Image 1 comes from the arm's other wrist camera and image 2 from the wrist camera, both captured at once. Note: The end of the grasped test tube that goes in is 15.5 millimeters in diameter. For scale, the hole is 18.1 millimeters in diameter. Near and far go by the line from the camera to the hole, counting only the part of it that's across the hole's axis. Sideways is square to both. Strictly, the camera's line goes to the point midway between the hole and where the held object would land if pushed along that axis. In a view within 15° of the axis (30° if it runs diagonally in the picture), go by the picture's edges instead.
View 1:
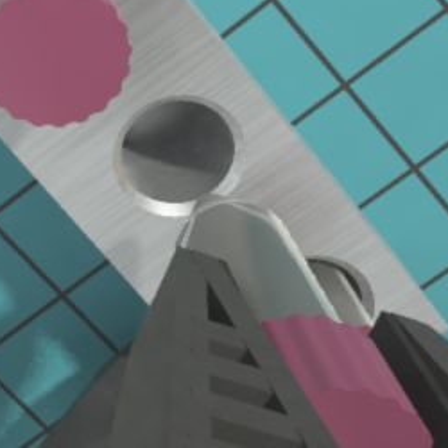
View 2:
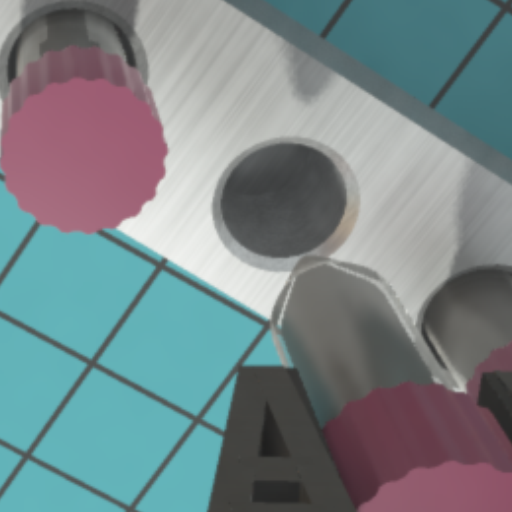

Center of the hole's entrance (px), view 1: (179, 156)
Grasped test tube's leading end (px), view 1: (209, 205)
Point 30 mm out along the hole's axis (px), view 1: (223, 252)
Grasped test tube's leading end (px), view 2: (309, 268)
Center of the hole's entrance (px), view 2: (285, 205)
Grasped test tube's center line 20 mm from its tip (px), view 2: (348, 347)
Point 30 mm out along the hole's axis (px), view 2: (336, 306)
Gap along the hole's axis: 17.9 mm
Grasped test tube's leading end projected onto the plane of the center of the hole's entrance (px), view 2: (282, 211)
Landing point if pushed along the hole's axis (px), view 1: (184, 152)

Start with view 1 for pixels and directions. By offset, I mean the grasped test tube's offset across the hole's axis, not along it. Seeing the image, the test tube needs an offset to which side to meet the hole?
The left

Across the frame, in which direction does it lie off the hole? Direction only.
right

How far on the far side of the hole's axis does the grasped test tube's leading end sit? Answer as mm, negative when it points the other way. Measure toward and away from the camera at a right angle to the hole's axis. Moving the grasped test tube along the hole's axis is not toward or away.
-0.3

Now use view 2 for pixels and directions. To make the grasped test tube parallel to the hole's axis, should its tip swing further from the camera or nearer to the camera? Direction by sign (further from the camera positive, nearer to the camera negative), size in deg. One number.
0
